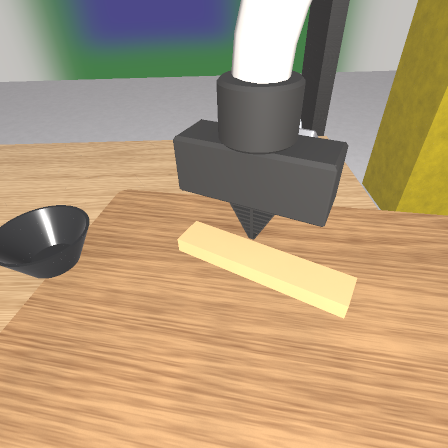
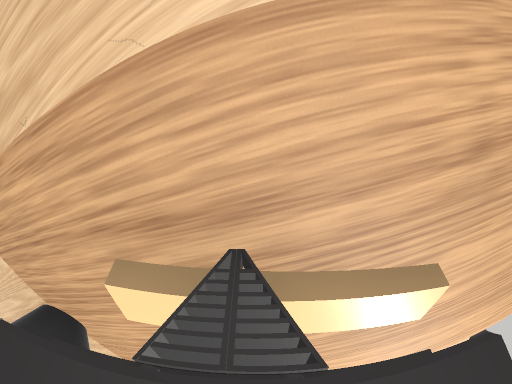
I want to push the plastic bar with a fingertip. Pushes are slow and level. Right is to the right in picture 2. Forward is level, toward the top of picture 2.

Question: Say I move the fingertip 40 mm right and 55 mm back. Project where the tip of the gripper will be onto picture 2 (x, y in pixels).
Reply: [311, 315]

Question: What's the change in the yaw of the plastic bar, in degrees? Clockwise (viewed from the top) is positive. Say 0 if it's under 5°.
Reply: 0
